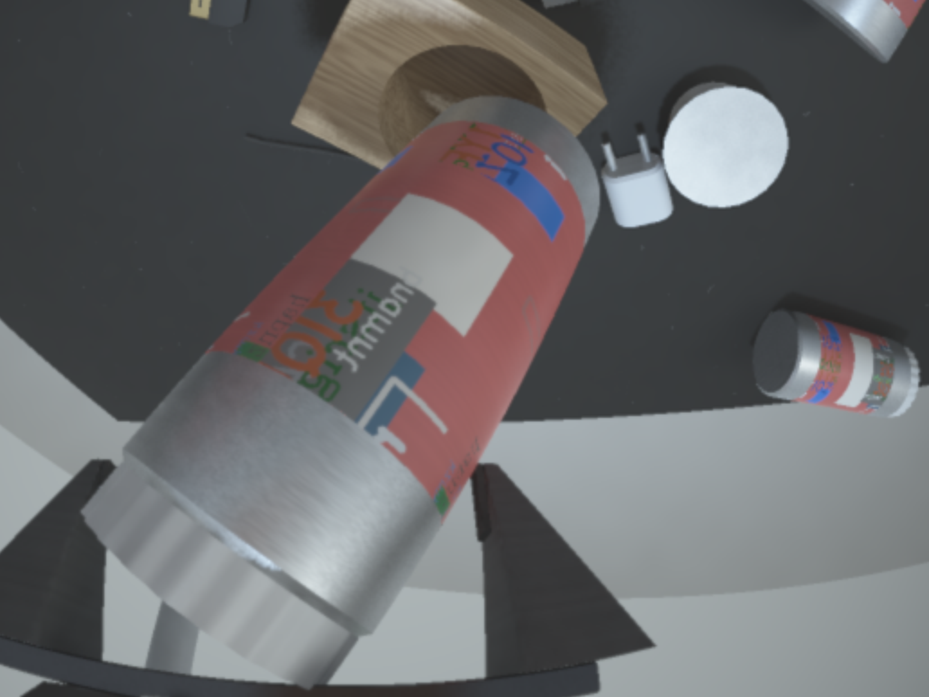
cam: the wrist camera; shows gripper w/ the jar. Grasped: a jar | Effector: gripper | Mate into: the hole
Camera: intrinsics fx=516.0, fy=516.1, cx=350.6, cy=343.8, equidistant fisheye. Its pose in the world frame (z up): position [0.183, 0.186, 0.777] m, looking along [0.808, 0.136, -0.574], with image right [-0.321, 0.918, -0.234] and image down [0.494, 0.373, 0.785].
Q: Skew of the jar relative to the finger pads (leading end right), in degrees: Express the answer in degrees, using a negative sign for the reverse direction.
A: 33
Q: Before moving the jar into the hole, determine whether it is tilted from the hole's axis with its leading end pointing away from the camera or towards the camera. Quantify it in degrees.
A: towards, 1 deg
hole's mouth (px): [462, 124]
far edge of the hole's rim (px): [459, 191]
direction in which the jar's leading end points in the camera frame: [0.55, -0.70, 0.45]
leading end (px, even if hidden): [509, 180]
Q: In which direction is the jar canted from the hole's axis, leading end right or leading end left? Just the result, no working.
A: right
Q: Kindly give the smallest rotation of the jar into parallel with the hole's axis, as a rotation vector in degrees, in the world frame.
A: [-18, -9, 0]
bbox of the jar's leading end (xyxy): [431, 100, 594, 250]
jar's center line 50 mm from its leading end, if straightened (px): [505, 295]
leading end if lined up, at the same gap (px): [453, 181]
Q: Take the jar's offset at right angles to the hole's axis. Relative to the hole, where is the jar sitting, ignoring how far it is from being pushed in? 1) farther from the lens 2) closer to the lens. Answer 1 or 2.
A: 2
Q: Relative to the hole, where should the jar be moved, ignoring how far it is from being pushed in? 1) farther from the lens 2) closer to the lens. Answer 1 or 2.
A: 1
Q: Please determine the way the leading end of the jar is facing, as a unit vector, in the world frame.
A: [-0.16, 0.30, -0.94]
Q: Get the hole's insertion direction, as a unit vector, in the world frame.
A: [0.00, 0.00, -1.00]
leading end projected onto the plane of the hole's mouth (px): [509, 122]
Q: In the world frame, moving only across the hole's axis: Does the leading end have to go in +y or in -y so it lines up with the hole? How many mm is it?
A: -y, 15 mm
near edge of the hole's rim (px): [464, 45]
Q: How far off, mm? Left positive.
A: -18 mm
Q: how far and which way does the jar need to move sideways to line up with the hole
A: 18 mm left
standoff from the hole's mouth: 40 mm
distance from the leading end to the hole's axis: 18 mm
